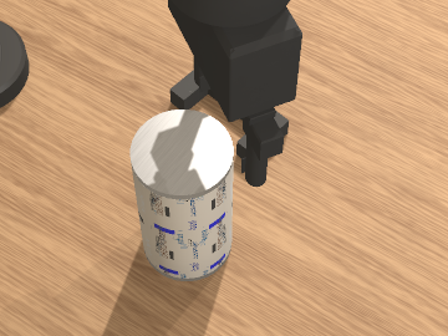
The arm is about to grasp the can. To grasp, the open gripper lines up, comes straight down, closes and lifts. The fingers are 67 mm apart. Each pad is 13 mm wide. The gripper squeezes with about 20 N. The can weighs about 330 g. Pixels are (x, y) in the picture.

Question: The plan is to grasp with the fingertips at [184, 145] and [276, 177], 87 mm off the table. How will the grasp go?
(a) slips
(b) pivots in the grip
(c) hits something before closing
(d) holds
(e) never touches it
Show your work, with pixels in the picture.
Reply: Way in: a finger hits the can at [186, 109].
Answer: c
